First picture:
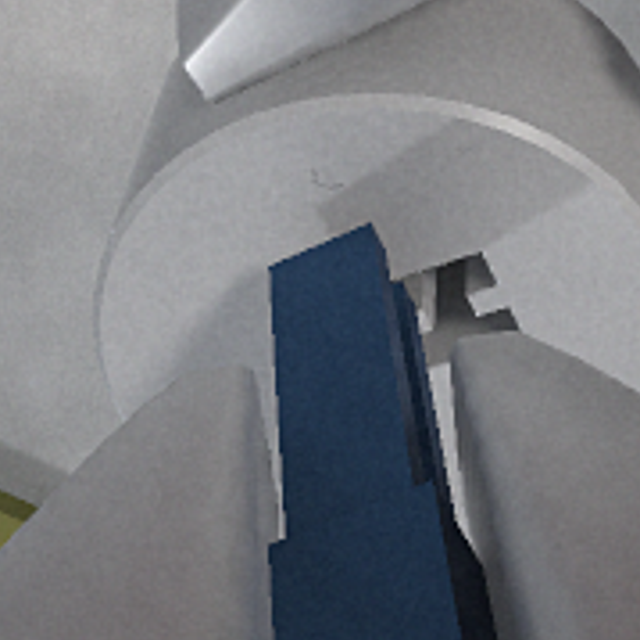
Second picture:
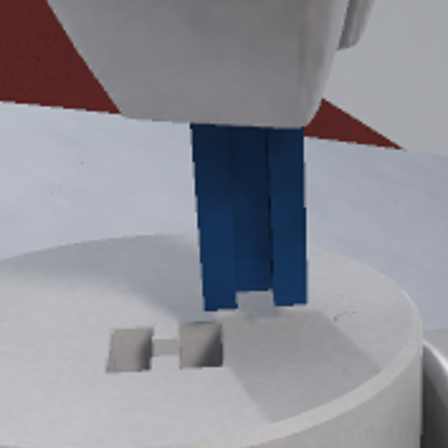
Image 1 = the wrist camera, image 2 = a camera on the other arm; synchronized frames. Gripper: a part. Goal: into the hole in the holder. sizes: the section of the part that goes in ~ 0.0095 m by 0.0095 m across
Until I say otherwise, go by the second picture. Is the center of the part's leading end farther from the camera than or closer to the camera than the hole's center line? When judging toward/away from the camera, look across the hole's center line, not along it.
Farther
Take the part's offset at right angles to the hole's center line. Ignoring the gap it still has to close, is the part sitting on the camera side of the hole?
No
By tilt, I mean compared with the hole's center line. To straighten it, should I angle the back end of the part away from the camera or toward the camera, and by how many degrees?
Away from the camera, 10 degrees
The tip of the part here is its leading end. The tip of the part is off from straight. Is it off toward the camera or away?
away
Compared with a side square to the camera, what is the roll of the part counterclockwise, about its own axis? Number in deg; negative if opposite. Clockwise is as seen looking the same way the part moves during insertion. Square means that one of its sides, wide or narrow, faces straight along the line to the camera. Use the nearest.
2
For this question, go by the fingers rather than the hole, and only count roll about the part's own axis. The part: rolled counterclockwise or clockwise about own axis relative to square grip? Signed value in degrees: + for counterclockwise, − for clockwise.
19
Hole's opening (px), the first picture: (449, 314)
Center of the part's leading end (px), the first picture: (342, 285)
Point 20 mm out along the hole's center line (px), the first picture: (440, 471)
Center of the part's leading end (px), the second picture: (253, 283)
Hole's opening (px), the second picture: (165, 345)
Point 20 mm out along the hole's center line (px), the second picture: (147, 130)
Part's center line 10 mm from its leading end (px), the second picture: (248, 188)
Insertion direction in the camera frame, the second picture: [0.07, 0.94, 0.34]
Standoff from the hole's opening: 3.2 mm
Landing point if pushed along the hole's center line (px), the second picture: (254, 314)
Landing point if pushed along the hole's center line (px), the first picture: (346, 262)
